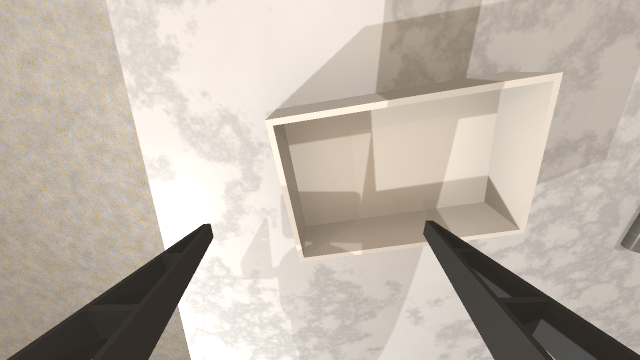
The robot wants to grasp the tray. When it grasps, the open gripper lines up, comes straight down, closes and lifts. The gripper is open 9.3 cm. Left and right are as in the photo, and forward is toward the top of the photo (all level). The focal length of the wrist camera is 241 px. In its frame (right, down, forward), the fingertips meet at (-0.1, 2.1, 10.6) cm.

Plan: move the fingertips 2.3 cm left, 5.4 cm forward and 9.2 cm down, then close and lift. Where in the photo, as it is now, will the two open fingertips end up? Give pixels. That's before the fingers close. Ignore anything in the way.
(217, 85) and (351, 84)

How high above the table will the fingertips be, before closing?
1.4 cm

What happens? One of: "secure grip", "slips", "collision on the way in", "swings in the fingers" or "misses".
misses

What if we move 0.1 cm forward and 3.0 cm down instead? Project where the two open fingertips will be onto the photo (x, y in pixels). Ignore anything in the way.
(233, 196) and (402, 193)

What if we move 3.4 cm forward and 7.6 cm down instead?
(247, 119) and (387, 117)

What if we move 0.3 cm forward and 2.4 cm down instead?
(229, 198) and (406, 196)

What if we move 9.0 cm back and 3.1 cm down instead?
(252, 309) and (383, 306)
